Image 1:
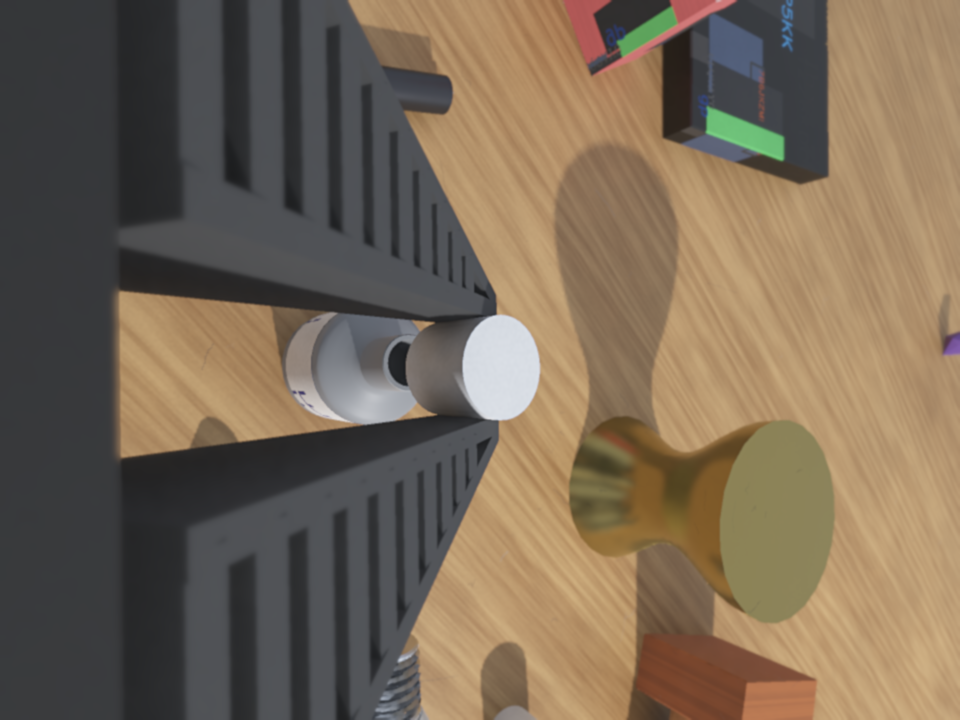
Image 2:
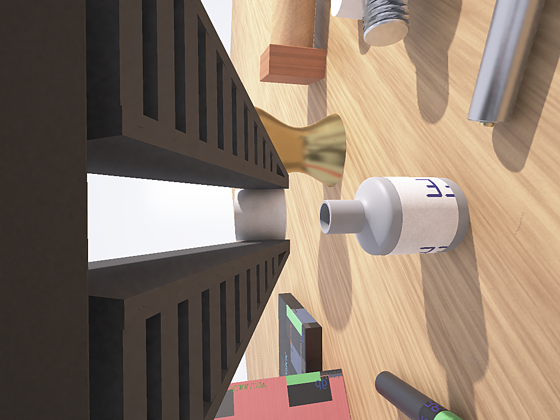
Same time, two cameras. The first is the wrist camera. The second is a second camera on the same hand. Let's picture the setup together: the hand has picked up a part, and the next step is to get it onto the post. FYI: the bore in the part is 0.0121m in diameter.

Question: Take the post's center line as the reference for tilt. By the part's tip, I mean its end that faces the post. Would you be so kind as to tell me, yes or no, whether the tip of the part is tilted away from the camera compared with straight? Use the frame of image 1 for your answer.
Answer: No

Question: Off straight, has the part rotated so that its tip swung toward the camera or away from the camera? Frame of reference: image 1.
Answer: Toward the camera

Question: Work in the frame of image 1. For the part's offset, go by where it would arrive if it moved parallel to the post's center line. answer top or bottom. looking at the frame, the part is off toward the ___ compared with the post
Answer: bottom

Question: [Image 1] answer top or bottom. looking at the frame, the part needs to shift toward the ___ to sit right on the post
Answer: top

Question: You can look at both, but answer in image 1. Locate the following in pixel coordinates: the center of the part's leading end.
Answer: (443, 368)

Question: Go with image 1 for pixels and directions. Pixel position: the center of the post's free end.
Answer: (409, 362)

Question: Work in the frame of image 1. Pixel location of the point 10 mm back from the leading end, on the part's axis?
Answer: (480, 367)

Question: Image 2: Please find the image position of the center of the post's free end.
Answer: (324, 217)

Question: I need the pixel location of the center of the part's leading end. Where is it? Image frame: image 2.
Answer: (284, 214)

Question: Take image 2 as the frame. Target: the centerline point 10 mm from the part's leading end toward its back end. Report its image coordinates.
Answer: (253, 214)

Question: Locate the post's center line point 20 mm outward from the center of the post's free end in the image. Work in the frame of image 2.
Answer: (265, 218)

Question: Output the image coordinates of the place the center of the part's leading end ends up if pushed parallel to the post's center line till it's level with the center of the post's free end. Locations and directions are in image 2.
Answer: (324, 213)

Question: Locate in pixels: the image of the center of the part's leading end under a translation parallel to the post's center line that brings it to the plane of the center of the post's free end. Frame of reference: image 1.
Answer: (409, 369)
